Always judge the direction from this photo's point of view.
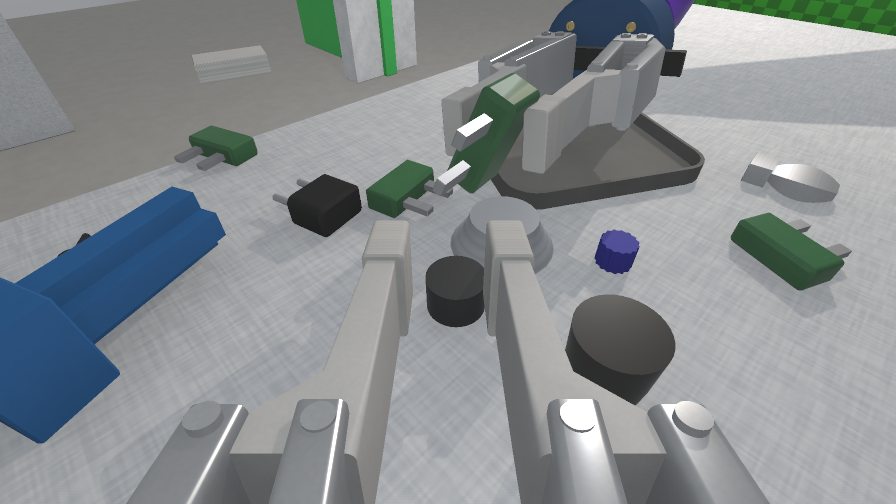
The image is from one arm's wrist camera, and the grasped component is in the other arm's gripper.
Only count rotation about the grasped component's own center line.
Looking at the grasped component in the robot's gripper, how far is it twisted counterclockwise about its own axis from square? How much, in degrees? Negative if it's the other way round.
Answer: -28

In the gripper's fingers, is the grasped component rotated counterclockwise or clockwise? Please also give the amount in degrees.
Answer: 28 deg clockwise

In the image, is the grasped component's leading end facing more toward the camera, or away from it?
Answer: Toward
